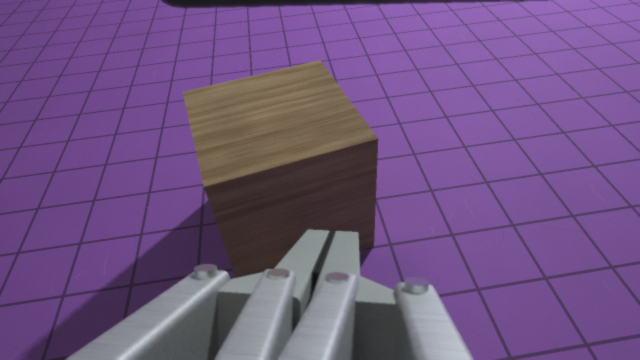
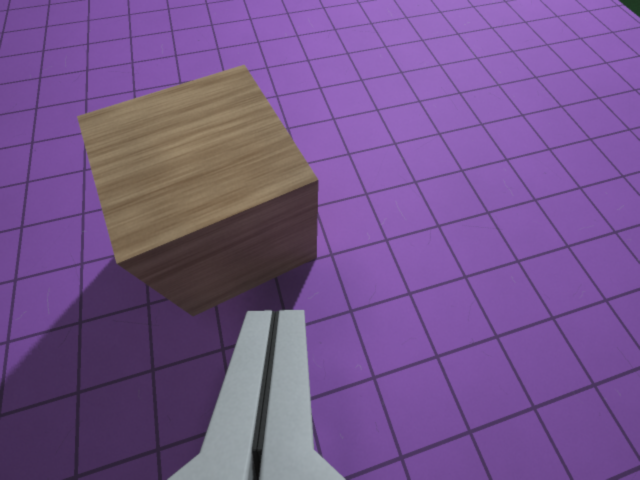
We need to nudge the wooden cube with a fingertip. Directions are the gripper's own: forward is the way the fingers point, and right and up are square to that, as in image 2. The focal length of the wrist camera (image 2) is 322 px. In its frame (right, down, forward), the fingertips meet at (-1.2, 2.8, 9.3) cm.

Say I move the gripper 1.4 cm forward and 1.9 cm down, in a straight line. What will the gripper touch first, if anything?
Nothing
